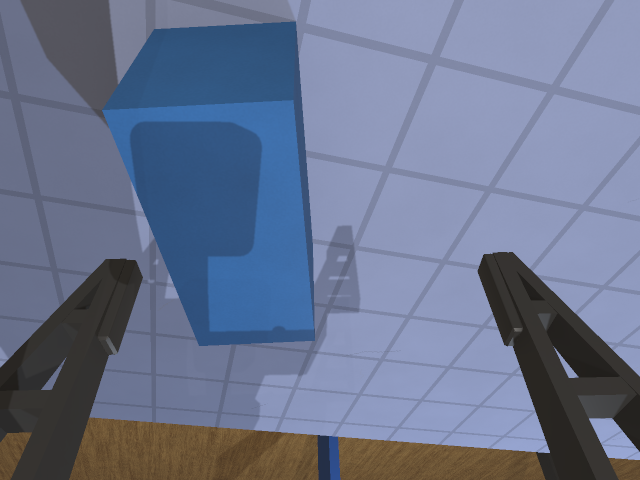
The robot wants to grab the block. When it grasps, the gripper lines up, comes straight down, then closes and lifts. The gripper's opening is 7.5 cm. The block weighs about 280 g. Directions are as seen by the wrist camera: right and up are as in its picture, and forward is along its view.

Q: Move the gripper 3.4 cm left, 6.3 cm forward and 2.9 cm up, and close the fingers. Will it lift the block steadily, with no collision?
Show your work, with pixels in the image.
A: Open fingertips: (113, 175) and (323, 172)
Their height above the table: 3.2 cm
Way in: clear.
The fingers overlap it by 2.5 cm from their tips.
Width at the pads: 4.9 cm
Once gripped, the pads press on it head-on.
Weight: about 280 g
Center of mass: (242, 200), 1.5 cm horizontally from the middle of where it's gripped
The pads can hold that.
Answer: Yes
